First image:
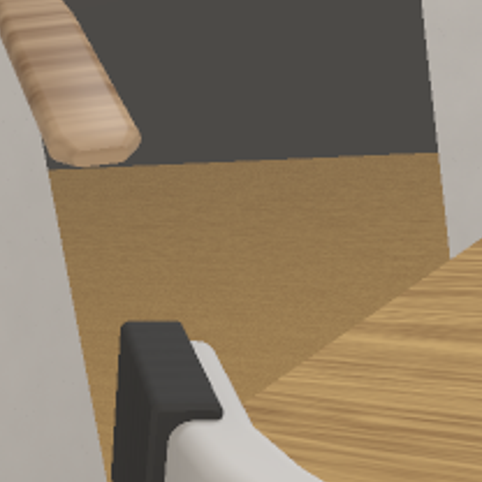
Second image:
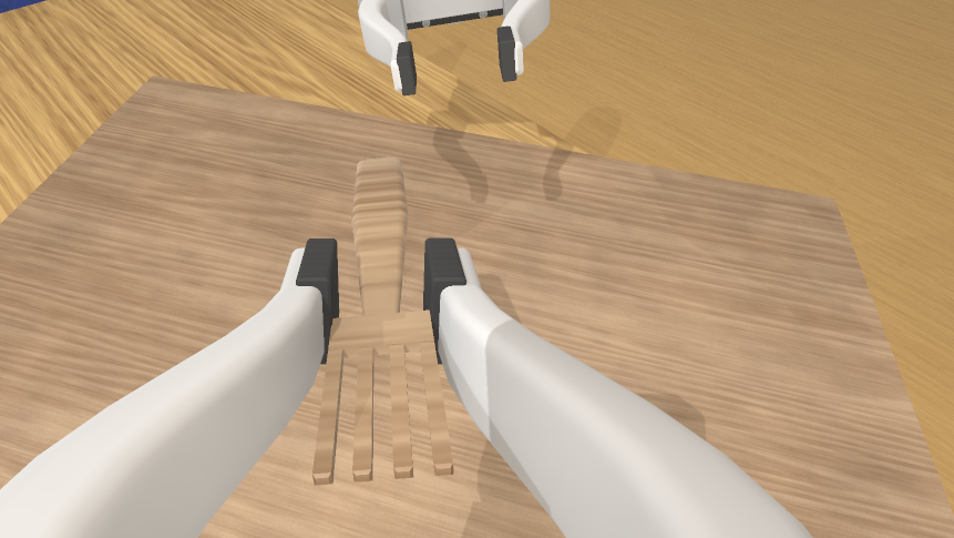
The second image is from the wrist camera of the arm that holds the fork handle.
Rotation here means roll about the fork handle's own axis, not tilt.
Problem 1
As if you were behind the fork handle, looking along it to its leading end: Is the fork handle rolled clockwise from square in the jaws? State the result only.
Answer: no
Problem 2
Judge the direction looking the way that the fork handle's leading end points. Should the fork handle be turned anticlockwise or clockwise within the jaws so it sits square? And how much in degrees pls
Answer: clockwise, 5°
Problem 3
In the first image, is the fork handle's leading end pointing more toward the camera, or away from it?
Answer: toward
